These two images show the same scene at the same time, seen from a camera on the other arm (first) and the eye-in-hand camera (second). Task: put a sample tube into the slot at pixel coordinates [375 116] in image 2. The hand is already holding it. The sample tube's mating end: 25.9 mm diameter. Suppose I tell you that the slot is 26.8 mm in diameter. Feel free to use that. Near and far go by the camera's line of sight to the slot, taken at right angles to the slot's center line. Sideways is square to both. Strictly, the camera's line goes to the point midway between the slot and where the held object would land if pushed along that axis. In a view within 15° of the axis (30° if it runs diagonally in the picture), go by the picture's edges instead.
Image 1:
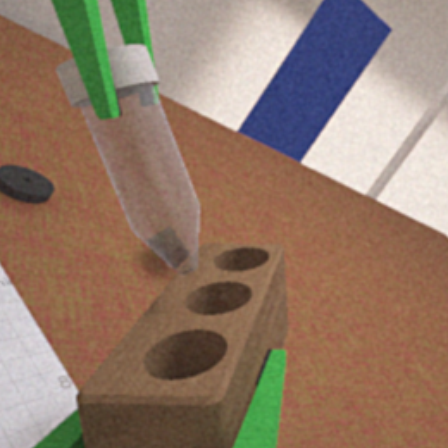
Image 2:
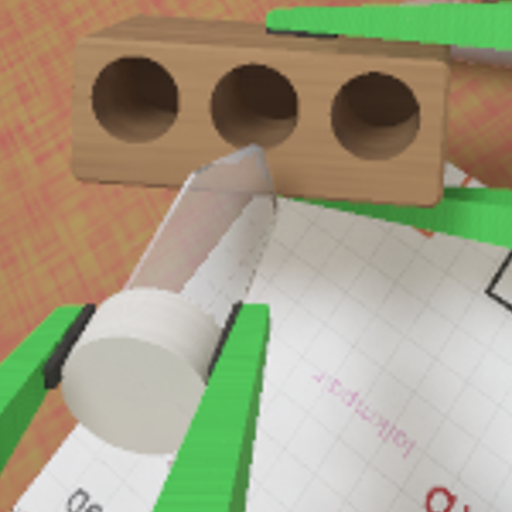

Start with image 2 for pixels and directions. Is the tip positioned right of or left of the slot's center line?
left
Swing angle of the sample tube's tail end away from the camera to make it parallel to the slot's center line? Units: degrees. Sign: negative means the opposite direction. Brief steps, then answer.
If it were straight, the sample tube would be seen about 21° from end-on
It's seen about 37° from end-on
Its tail end leans 37 - 21 = 16° farther from the camera, so its tip points closer to the camera
Final answer: -16
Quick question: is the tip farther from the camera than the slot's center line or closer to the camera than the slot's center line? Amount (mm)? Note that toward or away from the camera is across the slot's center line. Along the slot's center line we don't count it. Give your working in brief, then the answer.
Image 2: tip at (254, 154), slot at (375, 116)
Image 1: tip at (188, 272), slot at (186, 352)
Let g be the gap along the axis, d the offset away from image 2's camera, and s the offset to the right in image 2
s ≈ -25.7 mm
In image 2 it looks 20.4 mm out along the axis: 0.26 g + 0.95 d + 0.17 s = 20.4
In image 1 it looks 29.4 mm out along the axis: 0.83 g + 0.42 d - 0.37 s = 29.4
Solving: g = 12.5 mm, d = 22.7 mm
Final answer: 22.7 mm farther
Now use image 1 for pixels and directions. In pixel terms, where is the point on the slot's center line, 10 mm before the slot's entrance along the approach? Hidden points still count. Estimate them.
(183, 326)
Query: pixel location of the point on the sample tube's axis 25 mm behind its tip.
(165, 213)
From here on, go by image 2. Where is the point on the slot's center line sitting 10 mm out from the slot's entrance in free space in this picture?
(372, 125)
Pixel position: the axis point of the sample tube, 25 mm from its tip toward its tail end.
(228, 209)
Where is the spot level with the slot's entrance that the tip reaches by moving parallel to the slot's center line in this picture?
(263, 142)
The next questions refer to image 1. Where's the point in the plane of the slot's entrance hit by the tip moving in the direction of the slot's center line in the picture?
(192, 301)
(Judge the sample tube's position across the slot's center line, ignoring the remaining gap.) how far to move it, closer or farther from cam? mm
closer, 34.0 mm
